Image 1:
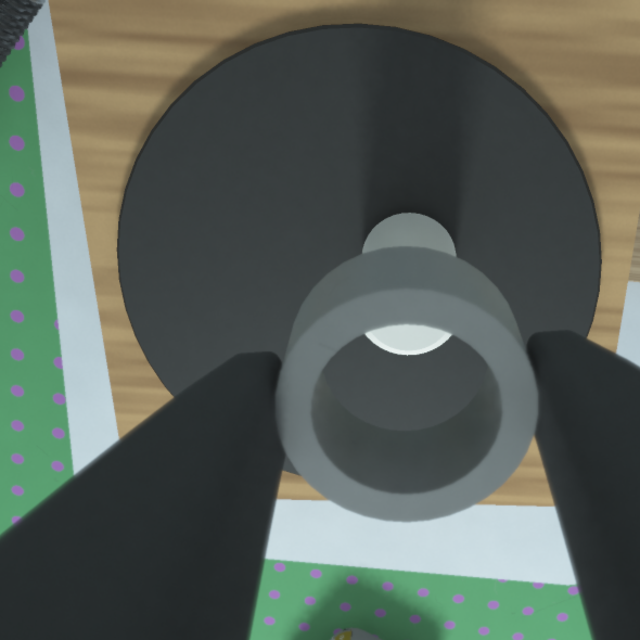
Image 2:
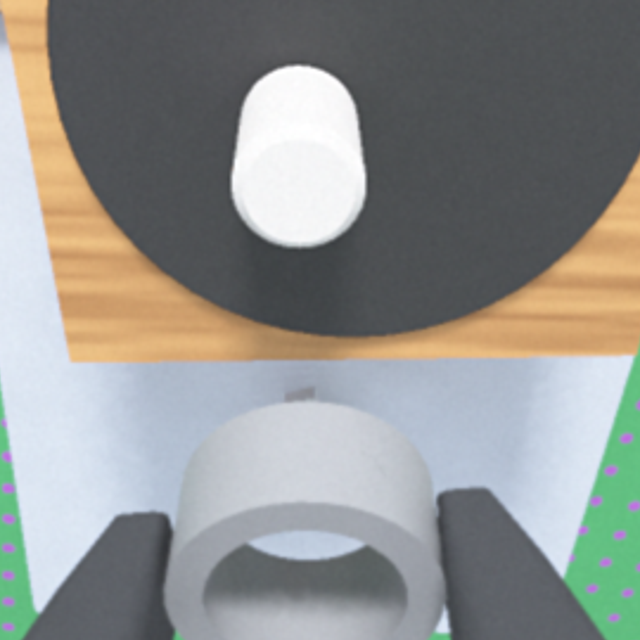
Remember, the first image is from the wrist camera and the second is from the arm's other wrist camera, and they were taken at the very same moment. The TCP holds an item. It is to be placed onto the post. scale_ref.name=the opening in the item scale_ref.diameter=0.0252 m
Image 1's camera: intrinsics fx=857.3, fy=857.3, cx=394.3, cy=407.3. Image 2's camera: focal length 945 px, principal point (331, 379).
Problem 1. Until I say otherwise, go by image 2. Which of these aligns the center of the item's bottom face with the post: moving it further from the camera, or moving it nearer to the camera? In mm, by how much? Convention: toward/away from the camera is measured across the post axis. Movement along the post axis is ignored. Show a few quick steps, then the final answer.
Image 2: leading end at (307, 497), post at (298, 192)
Image 1: leading end at (404, 357), post at (408, 310)
Let g be the gap along the axis, d the offset away from image 2's camera, and s the offset to the right in image 2
s ≈ 1.2 mm
In image 2 it looks 41.3 mm out along the axis: 0.41 g + 0.91 d - 0.01 s = 41.3
In image 1 it looks 7.1 mm out along the axis: 0.39 g - 0.92 d - 0.03 s = 7.1
Solving: g = 60.8 mm, d = 18.0 mm
Answer: 18.0 mm nearer

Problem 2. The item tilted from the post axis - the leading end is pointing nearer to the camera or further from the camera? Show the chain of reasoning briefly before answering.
If it were straight, the item would be seen about 43° from end-on
It's seen about 45° from end-on
Its tail end leans 45 - 43 = 2° further from the camera, so its leading end points nearer to the camera
Answer: Nearer

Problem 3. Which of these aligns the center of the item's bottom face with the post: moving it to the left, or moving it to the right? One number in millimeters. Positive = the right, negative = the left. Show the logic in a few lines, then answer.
Leading end at (307, 497), post at (298, 192)
Gap along the axis ≈ 60.7 mm
Pushed straight on, it lands at (305, 280)
Its miss has a component of 6.5 px to the right
Scale that way ≈ 5.42 px/mm
Offset = 6.5 / 5.42 = 1.2 mm
Answer: -1.2
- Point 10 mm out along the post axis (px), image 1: (408, 328)
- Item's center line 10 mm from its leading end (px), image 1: (405, 386)
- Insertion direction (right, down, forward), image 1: [0.02, -0.49, 0.87]
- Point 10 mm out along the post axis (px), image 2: (298, 216)
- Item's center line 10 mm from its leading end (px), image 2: (306, 552)
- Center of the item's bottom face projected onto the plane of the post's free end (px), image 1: (406, 231)

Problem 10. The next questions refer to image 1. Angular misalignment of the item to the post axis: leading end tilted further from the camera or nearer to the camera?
Further

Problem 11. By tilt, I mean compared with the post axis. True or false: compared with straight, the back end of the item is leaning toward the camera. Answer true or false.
true
